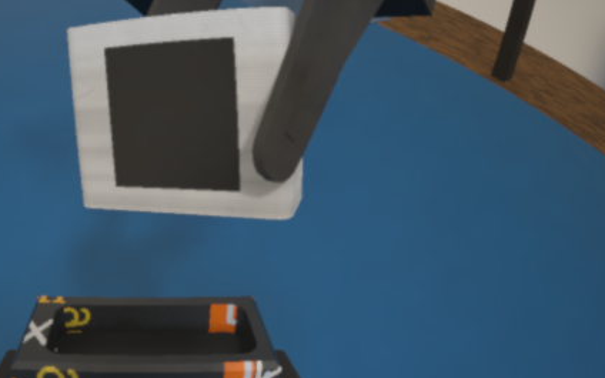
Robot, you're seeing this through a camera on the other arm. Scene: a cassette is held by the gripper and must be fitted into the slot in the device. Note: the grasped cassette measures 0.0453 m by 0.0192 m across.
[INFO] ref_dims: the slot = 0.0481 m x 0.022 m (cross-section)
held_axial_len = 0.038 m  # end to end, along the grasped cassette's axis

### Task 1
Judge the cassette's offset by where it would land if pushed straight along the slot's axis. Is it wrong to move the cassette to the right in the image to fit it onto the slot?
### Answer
Yes
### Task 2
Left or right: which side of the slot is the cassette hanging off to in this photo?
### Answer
right
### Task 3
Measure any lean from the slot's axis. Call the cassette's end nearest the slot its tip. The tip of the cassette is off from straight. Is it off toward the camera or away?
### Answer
toward
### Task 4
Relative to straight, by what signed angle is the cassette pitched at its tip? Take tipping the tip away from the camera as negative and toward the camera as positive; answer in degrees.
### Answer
+3°
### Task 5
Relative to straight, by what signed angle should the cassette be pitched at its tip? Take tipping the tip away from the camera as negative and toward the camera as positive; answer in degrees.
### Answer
-3°
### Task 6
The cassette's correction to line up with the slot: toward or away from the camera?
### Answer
Toward
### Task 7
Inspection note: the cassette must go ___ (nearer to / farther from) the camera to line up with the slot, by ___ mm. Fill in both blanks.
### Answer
Nearer to, 2.4 mm
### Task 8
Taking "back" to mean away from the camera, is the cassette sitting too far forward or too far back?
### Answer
too far back
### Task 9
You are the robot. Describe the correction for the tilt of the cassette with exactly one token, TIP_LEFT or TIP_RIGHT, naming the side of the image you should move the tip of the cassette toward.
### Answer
TIP_LEFT
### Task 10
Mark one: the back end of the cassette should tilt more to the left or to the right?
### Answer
right
